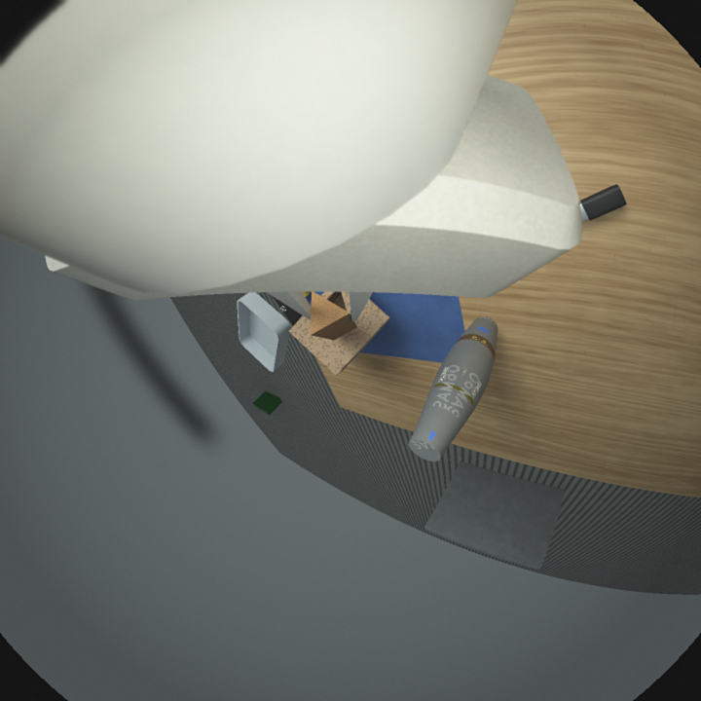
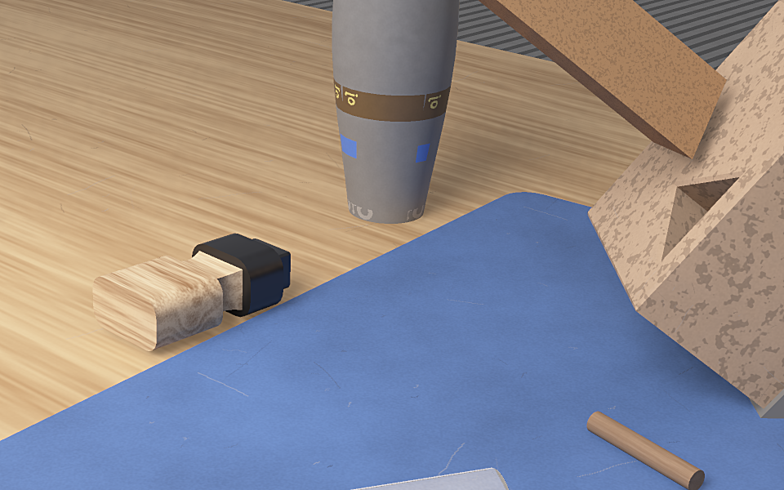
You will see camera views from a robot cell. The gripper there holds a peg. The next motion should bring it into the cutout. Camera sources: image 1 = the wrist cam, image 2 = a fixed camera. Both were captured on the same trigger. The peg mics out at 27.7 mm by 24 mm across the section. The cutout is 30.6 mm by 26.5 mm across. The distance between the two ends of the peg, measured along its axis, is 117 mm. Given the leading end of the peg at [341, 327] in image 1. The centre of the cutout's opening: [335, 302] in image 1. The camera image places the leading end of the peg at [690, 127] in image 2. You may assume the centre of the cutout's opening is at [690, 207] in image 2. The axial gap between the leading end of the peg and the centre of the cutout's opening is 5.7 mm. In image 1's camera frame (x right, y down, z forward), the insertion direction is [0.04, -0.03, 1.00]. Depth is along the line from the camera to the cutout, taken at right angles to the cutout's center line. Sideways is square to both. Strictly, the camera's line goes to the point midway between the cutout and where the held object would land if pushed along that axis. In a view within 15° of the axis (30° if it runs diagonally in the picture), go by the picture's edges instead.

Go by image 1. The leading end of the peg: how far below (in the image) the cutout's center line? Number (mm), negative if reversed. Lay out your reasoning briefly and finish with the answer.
Tip at [341, 327], cutout at [335, 302]
Gap along the axis ≈ 5.7 mm
Pushed straight in, it lands at [342, 327]
Its miss has a component of 24.6 px toward the bottom of the picture
Scale that way ≈ 0.95 px/mm
Offset = 24.6 / 0.95 = 25.9 mm
So: 25.9
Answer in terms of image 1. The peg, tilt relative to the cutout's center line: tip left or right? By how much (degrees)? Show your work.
Tip at [341, 327]
50 mm back along its center line: [336, 322]
If it were straight, that would be at [337, 323]
The difference has a component of 1.3 px left
At about 1.17 px/mm, that's 1.3 / 1.17 = 1.1 mm
Its back end leans asin(1.1 / 50) = 1° that way, so its tip points right
So: Right, 1°
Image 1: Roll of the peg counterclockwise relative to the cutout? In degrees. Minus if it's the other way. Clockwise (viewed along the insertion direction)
42
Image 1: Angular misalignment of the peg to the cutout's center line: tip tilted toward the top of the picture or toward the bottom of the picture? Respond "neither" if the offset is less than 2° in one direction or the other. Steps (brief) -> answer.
Tip at [341, 327]
50 mm back along its center line: [336, 322]
If it were straight, that would be at [337, 323]
The difference has a component of 1.1 px toward the top of the picture
At about 1.17 px/mm, that's 1.1 / 1.17 = 0.9 mm
Its back end leans asin(0.9 / 50) = 1° that way, so its tip points toward the bottom of the picture
So: neither
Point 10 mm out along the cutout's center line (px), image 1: [334, 301]
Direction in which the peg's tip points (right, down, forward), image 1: [0.07, -0.01, 1.00]
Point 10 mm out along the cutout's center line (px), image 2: [662, 184]
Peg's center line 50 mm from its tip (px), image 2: [554, 15]
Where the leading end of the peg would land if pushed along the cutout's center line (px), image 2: [705, 139]
